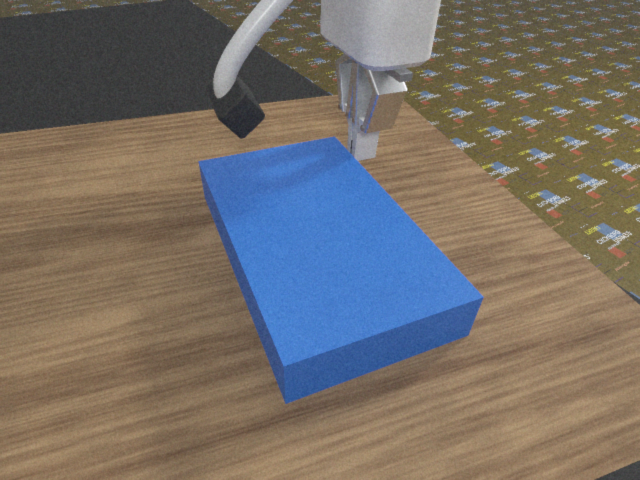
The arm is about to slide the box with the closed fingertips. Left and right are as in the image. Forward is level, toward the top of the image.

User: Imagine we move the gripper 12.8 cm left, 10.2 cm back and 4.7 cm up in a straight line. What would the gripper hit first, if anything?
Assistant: The box
